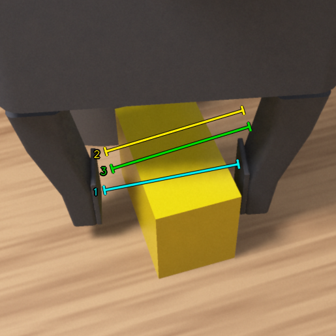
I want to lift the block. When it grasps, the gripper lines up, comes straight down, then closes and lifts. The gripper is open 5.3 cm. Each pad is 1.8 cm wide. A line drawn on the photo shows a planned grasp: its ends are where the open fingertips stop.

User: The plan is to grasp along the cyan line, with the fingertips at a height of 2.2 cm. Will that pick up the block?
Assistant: Yes.
